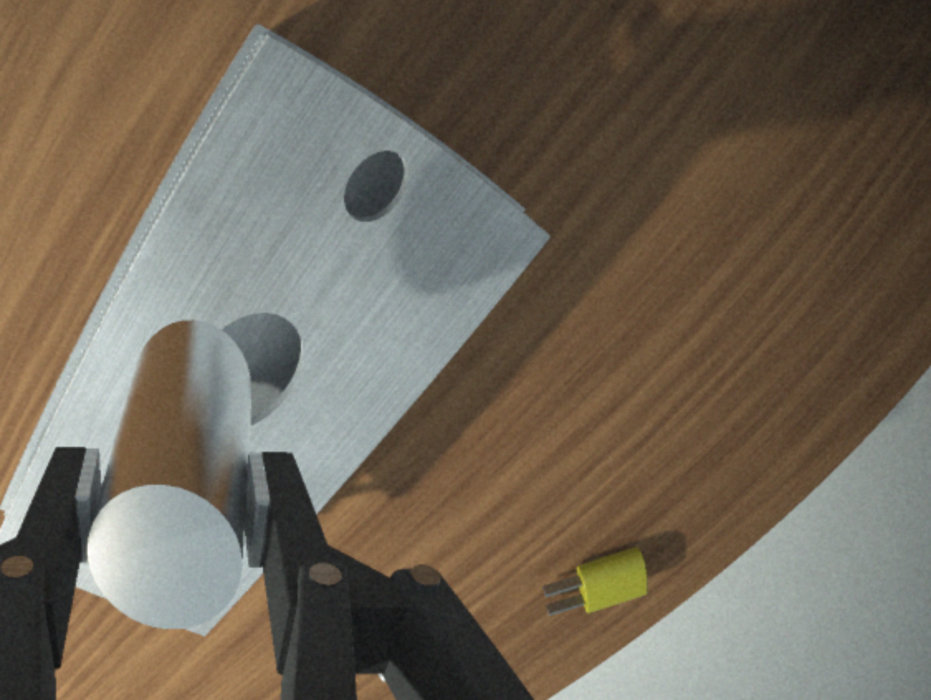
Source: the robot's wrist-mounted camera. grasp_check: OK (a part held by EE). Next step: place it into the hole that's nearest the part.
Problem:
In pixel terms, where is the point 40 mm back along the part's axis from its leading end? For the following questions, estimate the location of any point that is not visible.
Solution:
(169, 531)
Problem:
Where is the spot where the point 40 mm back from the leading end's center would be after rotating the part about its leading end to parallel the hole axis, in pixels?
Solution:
(183, 514)
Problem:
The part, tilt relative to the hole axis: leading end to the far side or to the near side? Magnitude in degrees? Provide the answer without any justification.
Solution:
Near side, 6 deg
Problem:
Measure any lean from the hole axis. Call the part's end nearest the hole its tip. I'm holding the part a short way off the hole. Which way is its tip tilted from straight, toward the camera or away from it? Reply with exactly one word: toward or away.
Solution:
toward
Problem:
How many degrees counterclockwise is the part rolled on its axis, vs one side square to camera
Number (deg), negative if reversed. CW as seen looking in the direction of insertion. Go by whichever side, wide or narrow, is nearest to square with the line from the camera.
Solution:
+6
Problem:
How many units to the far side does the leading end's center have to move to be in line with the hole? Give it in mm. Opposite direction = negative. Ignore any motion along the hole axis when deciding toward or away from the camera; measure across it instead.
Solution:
+14
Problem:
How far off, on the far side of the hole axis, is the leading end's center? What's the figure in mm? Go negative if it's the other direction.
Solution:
-14
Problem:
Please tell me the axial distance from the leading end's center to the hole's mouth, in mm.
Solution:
36 mm
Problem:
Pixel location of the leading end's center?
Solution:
(191, 395)
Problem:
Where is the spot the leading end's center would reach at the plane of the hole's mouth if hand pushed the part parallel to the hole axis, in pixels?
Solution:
(196, 328)
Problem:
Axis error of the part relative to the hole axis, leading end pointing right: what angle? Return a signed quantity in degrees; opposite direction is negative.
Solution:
+4
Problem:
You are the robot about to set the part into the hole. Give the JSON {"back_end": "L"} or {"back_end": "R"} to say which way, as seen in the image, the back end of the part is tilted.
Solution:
{"back_end": "L"}
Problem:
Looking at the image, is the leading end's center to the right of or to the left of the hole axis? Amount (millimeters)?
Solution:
Left, 13 mm
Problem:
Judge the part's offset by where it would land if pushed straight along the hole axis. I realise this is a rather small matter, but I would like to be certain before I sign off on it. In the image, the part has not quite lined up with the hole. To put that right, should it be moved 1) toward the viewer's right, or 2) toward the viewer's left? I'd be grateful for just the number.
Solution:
1
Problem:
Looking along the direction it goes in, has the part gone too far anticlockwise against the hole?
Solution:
Yes
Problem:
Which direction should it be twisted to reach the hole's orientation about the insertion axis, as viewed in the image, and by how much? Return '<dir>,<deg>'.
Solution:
clockwise,27
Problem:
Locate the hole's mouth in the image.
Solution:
(244, 375)
